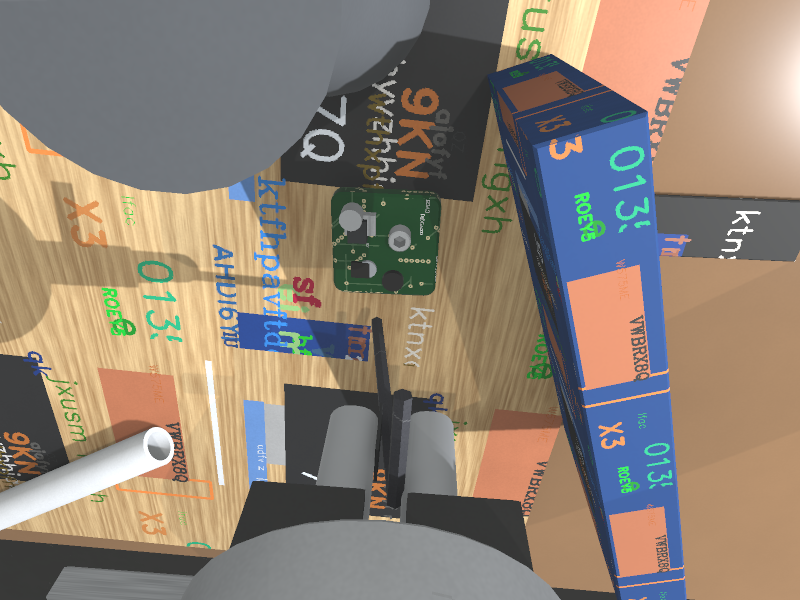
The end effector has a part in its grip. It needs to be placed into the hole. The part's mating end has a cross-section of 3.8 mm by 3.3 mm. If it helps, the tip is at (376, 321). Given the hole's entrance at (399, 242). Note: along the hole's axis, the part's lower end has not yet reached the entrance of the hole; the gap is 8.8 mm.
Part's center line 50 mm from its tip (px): (387, 421)
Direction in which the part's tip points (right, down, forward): [-0.09, -0.46, 0.89]
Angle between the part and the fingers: 8°
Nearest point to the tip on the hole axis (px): (398, 254)
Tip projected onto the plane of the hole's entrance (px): (378, 307)
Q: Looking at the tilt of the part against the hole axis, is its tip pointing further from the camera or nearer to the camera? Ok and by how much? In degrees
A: Further, 5°
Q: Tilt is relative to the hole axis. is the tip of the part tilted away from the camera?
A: yes
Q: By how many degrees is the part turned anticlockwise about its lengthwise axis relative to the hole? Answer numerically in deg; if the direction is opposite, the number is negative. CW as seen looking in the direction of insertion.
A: -2
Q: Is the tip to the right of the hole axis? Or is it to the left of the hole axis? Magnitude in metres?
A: Left, 0.004 m
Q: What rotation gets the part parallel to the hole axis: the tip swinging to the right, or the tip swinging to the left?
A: Right
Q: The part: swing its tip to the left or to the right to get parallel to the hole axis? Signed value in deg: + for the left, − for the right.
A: -7
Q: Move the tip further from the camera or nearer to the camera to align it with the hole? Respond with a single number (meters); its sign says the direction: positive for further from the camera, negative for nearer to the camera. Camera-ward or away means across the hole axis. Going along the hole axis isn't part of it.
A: -0.025
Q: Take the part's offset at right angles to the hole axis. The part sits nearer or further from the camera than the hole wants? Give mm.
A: Further, 25 mm.
